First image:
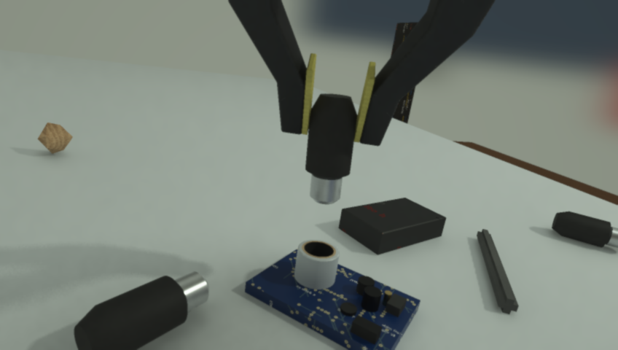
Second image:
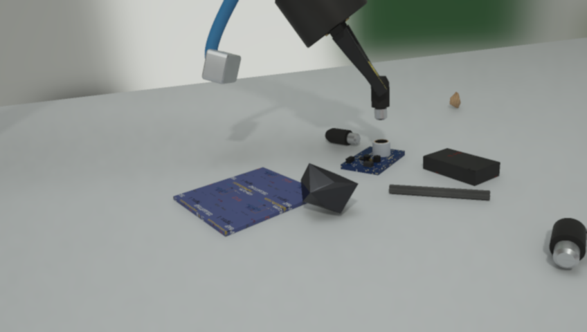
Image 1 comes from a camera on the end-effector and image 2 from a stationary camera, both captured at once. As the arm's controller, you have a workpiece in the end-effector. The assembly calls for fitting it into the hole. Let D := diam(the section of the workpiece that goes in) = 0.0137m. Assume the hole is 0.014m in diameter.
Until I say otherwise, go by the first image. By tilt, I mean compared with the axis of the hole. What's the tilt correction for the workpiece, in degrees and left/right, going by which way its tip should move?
2.6° left

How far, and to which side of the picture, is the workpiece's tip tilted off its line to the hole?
2.6° to the right

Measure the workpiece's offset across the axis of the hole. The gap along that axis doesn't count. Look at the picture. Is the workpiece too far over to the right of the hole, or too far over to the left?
left
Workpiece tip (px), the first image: (324, 200)
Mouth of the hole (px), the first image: (318, 249)
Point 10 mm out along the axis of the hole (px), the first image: (321, 230)
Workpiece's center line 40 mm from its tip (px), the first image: (333, 110)
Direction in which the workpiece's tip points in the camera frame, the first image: [-0.09, 0.95, 0.31]
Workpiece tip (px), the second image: (380, 119)
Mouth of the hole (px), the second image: (381, 141)
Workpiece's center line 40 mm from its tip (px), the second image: (380, 82)
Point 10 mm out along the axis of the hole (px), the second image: (381, 132)
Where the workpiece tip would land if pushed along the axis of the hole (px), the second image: (381, 141)
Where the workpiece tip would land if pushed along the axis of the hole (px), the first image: (316, 248)
